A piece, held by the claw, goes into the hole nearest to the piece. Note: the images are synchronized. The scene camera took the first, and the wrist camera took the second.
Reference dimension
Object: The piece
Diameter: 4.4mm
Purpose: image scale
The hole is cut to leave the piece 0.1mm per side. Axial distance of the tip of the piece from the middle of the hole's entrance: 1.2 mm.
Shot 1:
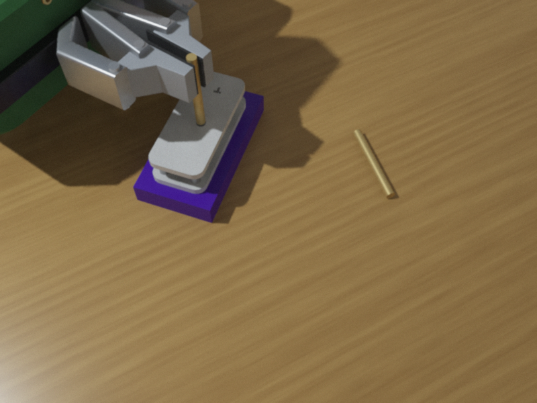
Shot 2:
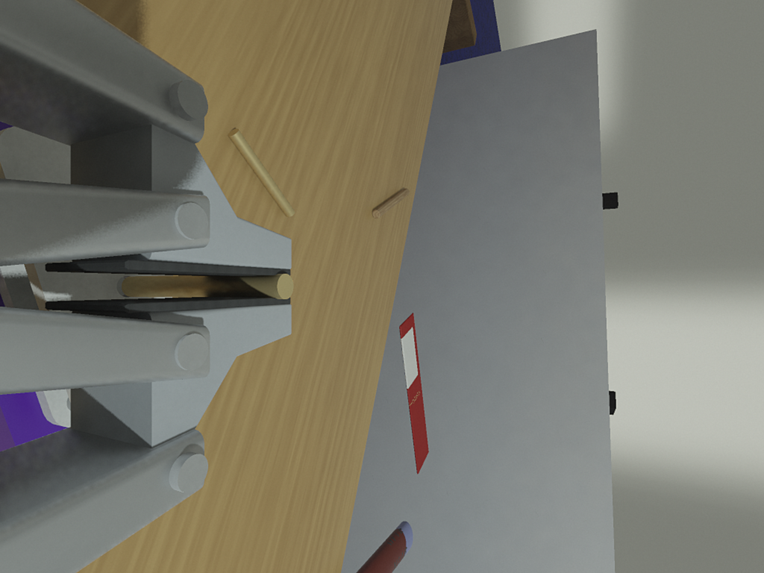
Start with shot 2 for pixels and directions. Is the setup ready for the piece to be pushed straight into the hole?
Yes. It's lined up and straight, so slide it straight in.
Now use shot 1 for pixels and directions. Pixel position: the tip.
(200, 121)
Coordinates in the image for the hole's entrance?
(200, 122)
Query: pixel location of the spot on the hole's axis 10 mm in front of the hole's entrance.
(198, 108)
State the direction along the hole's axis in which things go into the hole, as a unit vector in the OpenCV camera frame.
[0.00, 0.53, 0.85]
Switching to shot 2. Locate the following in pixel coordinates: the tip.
(131, 286)
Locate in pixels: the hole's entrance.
(127, 286)
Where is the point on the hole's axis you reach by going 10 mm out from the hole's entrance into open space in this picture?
(159, 286)
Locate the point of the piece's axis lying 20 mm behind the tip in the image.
(198, 286)
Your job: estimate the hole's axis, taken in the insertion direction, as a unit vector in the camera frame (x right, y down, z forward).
[-0.91, 0.00, 0.42]
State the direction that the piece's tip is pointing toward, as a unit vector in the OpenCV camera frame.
[-0.91, 0.00, 0.43]
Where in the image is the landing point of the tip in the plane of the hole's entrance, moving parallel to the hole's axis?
(127, 286)
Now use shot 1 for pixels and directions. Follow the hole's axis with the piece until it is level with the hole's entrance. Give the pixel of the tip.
(201, 122)
